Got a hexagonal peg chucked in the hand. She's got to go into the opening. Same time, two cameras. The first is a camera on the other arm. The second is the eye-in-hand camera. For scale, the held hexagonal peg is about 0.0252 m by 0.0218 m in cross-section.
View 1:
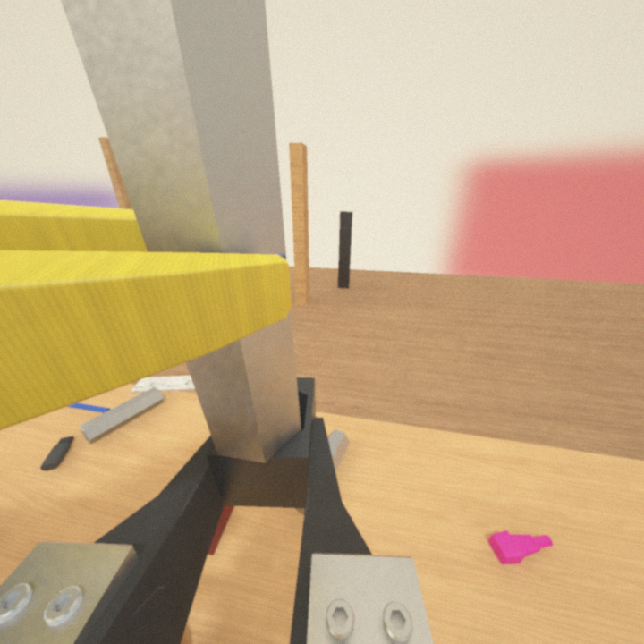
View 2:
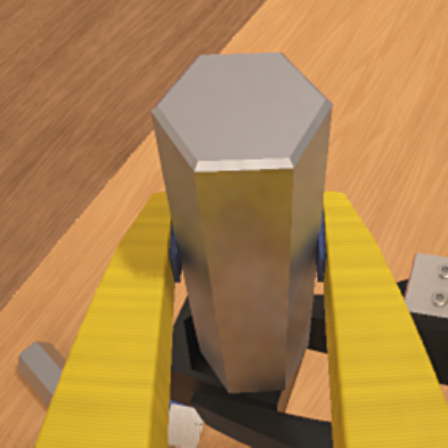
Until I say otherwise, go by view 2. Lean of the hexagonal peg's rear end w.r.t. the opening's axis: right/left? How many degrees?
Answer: 0°
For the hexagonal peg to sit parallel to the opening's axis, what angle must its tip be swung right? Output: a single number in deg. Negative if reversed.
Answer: 0
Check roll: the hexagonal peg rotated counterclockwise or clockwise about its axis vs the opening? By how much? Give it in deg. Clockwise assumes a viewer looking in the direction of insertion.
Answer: 22° counterclockwise
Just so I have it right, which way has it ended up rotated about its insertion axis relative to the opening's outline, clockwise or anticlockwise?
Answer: Anticlockwise
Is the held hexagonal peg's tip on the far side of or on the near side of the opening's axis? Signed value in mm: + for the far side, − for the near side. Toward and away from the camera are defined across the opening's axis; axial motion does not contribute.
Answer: -4
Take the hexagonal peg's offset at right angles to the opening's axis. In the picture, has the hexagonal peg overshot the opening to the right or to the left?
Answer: It has overshot to the right.
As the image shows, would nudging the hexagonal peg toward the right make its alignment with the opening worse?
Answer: Yes
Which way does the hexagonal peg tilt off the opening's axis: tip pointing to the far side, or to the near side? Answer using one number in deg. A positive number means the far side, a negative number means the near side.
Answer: 0
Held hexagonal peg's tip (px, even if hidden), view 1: [258, 425]
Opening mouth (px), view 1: [268, 410]
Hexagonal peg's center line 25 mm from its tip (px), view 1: [243, 354]
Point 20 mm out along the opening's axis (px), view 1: [260, 357]
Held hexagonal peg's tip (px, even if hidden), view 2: [254, 350]
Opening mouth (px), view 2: [234, 337]
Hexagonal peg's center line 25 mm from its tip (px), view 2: [251, 303]
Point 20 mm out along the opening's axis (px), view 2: [229, 299]
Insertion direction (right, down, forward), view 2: [-0.04, 0.73, 0.68]
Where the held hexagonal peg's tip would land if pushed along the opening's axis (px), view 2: [254, 350]
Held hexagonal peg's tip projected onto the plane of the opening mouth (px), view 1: [258, 425]
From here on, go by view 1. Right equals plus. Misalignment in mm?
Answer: -4 mm
